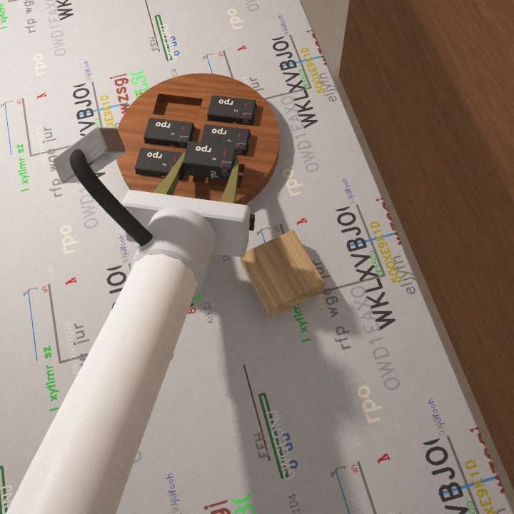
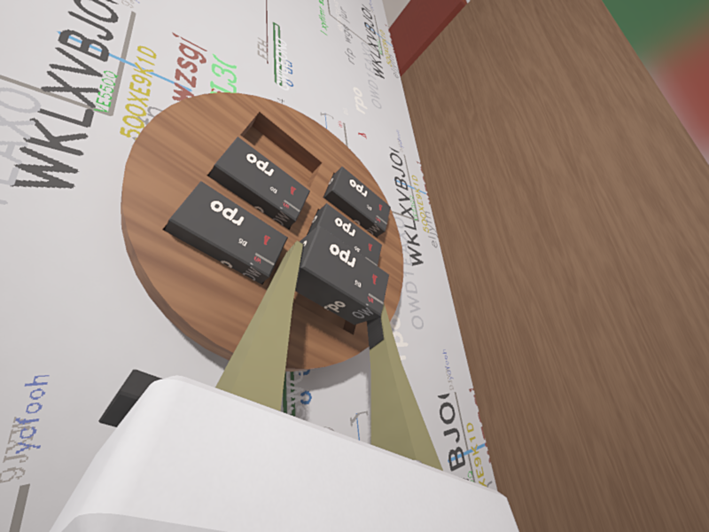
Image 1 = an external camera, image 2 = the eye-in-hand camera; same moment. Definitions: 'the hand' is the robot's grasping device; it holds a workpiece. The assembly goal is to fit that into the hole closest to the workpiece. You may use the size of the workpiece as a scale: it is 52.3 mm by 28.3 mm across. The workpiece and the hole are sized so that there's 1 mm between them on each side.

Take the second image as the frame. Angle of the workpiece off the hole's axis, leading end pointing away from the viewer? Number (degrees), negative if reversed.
0
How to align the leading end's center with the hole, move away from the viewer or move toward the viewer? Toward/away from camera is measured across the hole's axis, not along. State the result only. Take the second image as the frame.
Away
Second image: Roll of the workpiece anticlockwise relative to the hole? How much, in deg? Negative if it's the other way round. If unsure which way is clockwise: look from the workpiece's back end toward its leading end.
0
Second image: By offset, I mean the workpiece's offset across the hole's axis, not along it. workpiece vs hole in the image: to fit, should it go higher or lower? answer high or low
low
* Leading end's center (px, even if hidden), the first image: (211, 167)
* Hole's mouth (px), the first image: (218, 172)
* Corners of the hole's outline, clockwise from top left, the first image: (197, 158), (245, 164), (240, 187), (192, 181)
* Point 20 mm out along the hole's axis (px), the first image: (217, 163)
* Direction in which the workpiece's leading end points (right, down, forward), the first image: [0.04, 0.40, 0.91]
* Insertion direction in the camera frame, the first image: [0.04, 0.40, 0.91]
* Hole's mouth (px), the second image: (326, 295)
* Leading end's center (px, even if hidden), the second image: (325, 284)
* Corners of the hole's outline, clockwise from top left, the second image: (298, 253), (363, 295), (353, 335), (280, 295)
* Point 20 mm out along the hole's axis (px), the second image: (345, 285)
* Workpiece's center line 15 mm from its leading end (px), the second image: (340, 277)
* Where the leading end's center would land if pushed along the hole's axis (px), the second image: (317, 289)
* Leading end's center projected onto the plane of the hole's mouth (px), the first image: (212, 171)
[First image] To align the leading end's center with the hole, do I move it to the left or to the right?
Right
